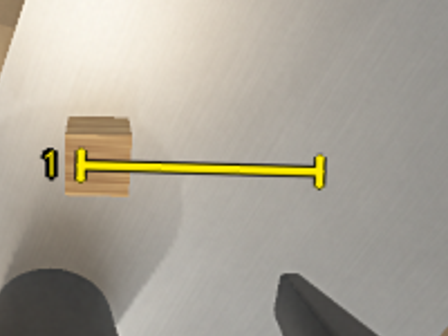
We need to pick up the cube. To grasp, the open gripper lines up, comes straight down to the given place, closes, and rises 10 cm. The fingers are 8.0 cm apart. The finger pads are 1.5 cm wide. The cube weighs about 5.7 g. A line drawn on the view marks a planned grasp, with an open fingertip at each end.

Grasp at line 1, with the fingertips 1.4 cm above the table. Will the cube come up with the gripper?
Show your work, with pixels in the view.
Open fingertips: (80, 165) and (319, 171)
Way in: a finger hits the cube at (79, 156).
Answer: No
